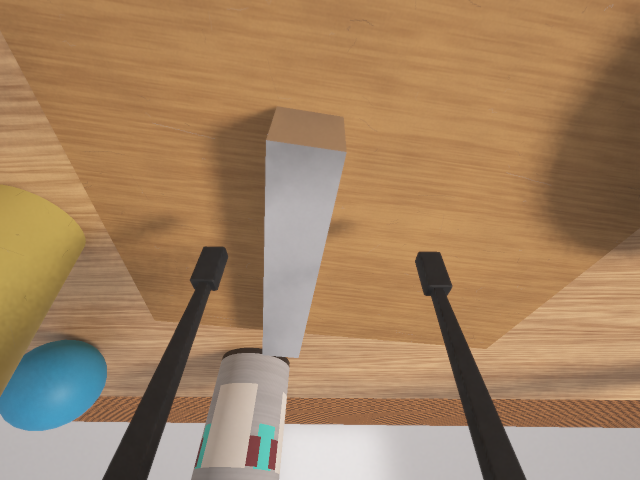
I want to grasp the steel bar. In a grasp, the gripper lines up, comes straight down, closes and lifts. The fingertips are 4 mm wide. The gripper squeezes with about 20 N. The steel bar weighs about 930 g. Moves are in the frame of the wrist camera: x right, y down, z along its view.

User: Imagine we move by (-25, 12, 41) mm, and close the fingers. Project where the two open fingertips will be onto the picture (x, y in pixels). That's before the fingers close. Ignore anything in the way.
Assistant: (207, 269) and (348, 273)

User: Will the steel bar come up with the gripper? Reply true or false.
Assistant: true

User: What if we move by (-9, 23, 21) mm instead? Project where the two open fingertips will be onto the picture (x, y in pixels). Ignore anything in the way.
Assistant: (221, 296) and (383, 300)

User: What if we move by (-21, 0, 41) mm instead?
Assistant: (212, 248) and (354, 252)
